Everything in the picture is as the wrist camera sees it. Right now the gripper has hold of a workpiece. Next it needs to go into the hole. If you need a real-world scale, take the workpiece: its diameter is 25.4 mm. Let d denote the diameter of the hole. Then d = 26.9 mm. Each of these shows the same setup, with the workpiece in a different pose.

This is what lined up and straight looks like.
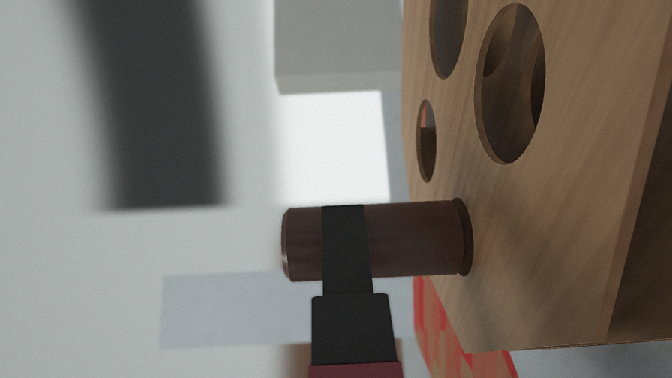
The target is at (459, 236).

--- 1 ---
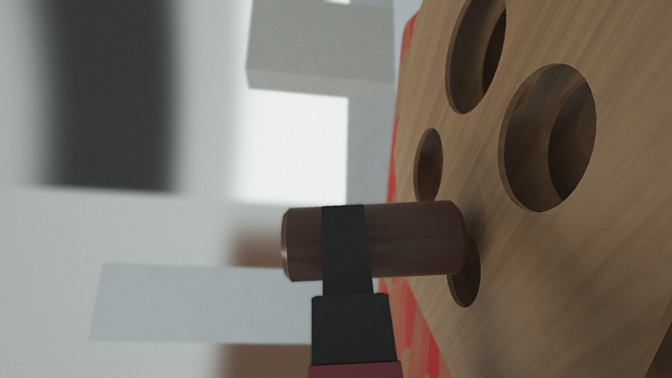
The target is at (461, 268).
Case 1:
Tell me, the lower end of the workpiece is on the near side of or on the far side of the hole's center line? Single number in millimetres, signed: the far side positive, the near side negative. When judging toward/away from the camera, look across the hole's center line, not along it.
-5.5
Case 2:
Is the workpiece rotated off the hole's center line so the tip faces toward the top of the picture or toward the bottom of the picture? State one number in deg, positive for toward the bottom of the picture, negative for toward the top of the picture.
-5
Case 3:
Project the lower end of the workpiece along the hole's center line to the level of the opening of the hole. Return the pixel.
(468, 237)
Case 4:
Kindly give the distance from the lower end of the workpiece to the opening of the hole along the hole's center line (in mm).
4.5 mm

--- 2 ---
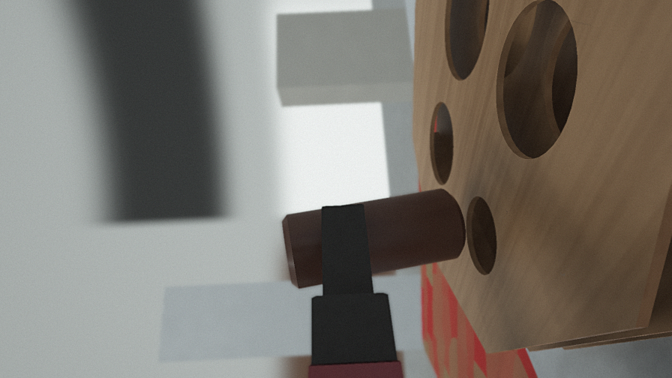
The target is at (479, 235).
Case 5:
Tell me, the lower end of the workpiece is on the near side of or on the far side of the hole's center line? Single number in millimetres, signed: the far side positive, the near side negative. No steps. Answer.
4.0
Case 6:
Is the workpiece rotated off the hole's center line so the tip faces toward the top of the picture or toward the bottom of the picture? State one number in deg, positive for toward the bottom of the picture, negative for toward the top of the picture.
-7
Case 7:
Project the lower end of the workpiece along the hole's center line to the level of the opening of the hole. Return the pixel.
(474, 221)
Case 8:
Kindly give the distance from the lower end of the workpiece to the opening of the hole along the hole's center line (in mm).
8.3 mm

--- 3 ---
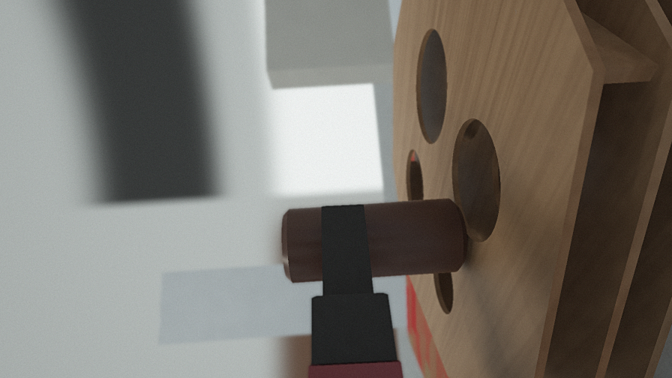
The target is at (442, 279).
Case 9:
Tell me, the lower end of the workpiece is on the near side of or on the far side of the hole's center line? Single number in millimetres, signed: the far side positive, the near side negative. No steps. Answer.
-28.1
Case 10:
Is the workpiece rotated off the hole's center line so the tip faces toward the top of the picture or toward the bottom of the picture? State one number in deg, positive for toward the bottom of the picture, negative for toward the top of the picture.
0
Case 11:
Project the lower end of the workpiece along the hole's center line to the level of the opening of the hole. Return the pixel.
(459, 234)
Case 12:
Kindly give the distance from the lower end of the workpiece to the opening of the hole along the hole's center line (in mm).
1.2 mm

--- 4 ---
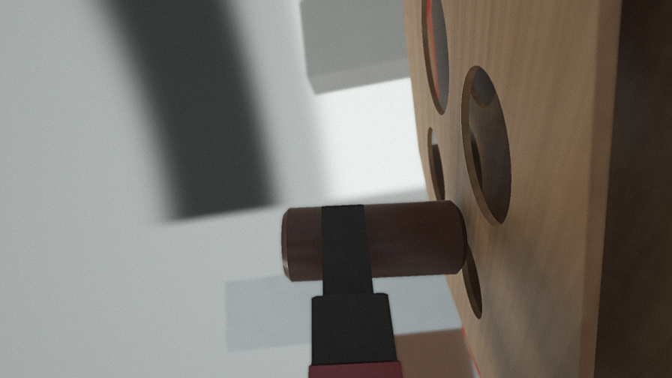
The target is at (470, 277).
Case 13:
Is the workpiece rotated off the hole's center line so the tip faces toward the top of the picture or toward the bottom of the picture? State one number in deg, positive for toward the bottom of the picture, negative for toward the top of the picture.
4
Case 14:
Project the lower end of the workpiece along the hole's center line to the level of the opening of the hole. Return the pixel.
(462, 235)
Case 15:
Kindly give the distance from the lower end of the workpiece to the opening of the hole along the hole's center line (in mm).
1.9 mm
